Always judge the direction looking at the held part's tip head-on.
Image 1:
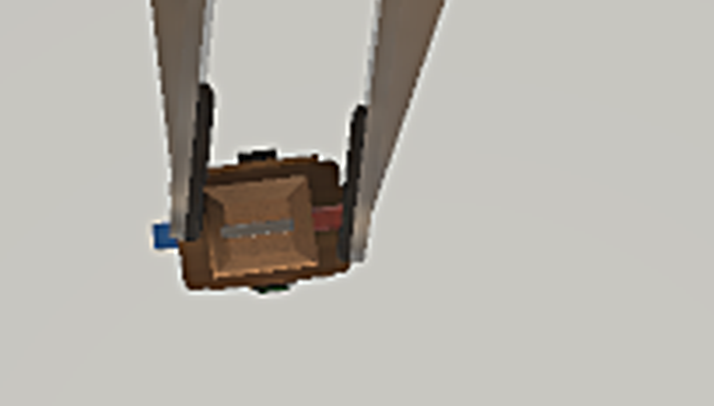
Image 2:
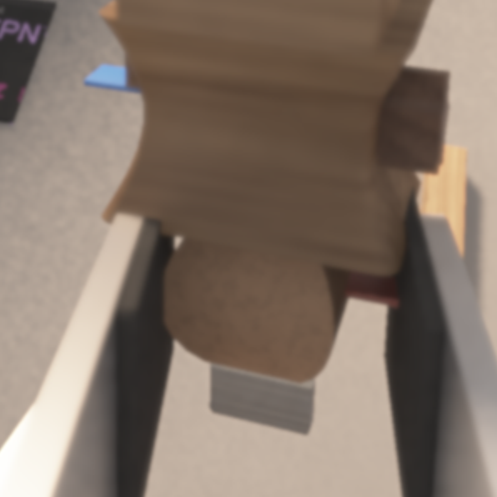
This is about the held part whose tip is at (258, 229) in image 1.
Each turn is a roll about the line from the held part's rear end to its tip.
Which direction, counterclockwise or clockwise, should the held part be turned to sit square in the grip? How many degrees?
clockwise, 14°
